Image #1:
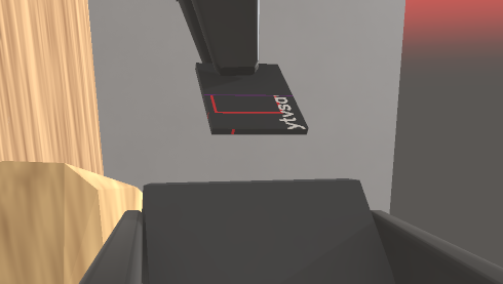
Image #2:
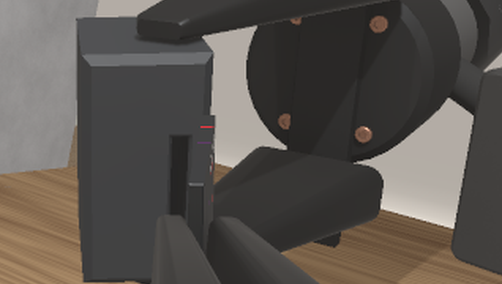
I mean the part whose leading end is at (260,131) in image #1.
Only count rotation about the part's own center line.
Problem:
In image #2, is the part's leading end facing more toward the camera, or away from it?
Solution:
Away

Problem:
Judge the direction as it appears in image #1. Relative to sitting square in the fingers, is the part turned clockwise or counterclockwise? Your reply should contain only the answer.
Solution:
Clockwise

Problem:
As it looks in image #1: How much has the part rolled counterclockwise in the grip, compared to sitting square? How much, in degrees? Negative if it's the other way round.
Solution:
-5

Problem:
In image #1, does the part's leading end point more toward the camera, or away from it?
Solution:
Toward
